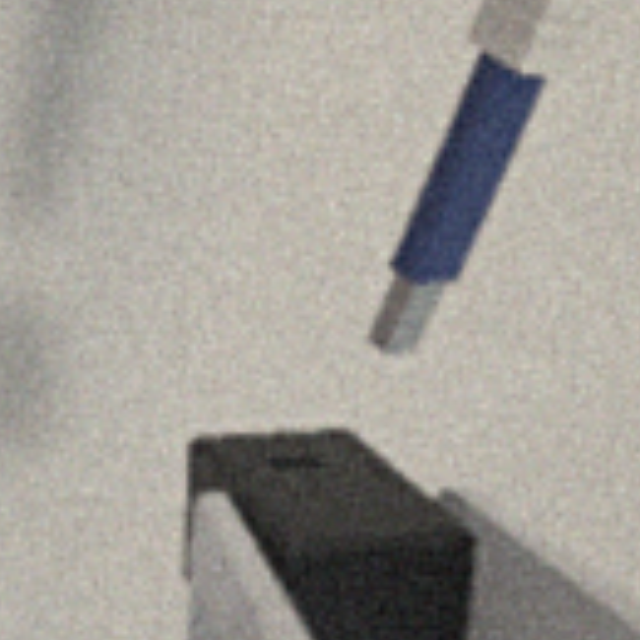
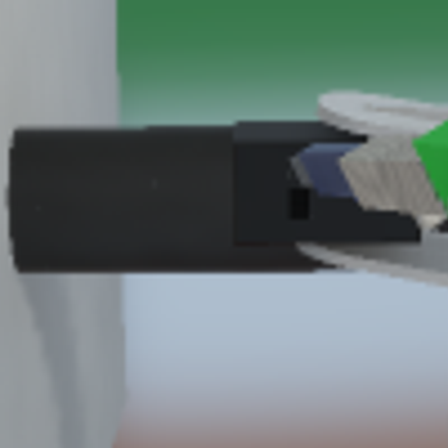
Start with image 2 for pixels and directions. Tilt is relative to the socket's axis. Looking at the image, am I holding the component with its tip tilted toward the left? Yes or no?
Yes

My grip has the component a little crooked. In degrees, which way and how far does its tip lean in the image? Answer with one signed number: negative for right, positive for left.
17.1°

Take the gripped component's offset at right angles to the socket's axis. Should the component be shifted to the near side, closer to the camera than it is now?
No

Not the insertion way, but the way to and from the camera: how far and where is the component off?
9.3 mm too close to the camera

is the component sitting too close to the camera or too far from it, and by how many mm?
too close to the camera, 9.3 mm

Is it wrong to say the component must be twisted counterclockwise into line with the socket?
Yes

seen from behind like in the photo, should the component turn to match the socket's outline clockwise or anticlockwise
clockwise

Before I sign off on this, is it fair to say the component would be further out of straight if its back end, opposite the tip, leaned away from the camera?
No
